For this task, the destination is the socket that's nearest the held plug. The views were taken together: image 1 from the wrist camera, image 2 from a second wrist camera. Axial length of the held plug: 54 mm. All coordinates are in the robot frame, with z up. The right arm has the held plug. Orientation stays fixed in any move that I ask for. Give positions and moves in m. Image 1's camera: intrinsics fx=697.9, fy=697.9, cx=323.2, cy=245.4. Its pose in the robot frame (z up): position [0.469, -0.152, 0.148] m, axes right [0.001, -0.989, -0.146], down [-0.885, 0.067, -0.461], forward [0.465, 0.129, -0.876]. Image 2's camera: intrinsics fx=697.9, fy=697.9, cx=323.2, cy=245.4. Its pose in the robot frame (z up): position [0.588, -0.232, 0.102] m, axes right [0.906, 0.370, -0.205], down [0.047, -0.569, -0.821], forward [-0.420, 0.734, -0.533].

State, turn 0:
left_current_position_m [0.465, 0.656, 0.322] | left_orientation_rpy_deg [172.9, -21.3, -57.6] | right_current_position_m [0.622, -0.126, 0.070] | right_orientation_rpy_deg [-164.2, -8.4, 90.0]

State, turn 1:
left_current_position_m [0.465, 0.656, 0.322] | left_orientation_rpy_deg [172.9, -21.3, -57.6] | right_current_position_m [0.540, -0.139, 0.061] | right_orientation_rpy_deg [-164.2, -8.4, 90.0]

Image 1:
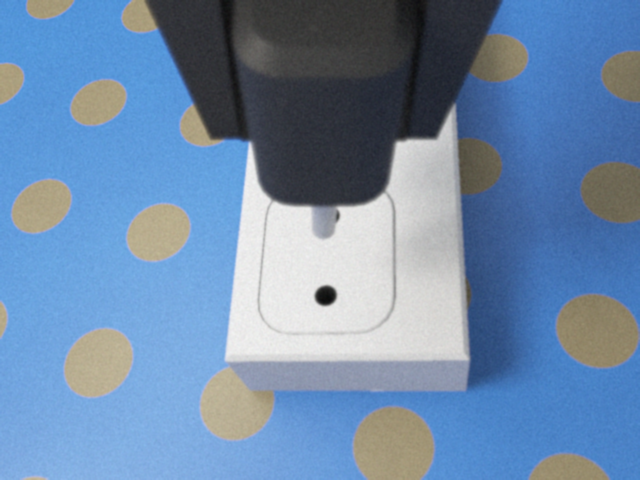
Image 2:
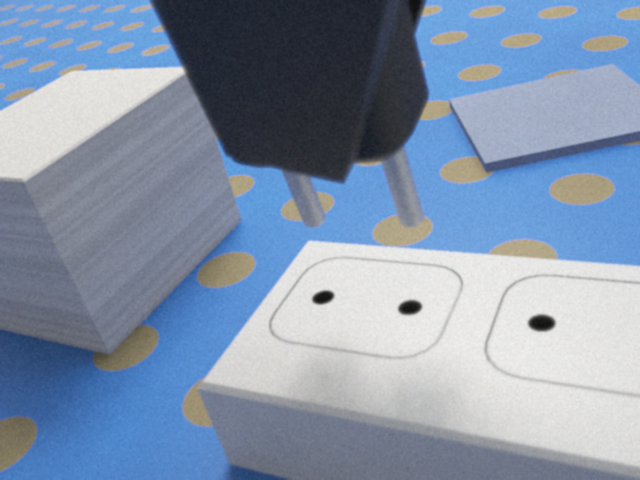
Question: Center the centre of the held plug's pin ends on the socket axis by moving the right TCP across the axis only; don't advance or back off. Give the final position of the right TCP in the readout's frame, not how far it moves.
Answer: [0.536, -0.137, 0.061]
